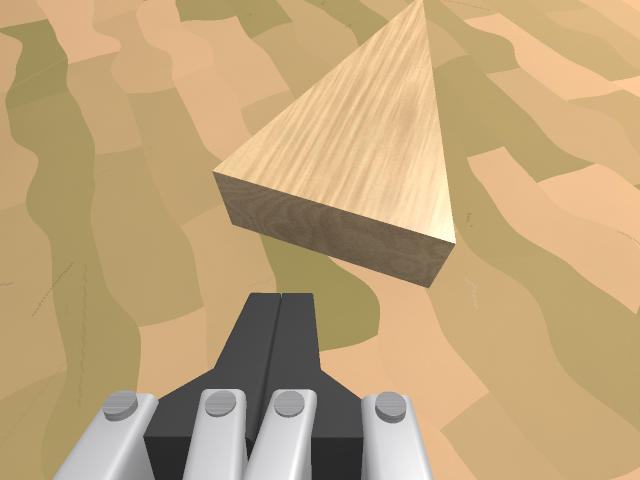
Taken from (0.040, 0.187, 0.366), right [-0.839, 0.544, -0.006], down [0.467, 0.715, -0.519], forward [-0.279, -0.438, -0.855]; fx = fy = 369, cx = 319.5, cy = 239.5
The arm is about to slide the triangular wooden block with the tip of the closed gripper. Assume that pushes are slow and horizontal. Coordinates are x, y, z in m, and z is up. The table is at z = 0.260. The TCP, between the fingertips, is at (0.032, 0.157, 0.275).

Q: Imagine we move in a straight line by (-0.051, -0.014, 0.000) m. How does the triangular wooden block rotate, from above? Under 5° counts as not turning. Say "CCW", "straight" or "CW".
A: CCW

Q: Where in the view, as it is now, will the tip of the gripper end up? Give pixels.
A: (404, 200)

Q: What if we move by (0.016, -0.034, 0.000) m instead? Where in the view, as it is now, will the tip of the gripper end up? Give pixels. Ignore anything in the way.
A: (173, 256)
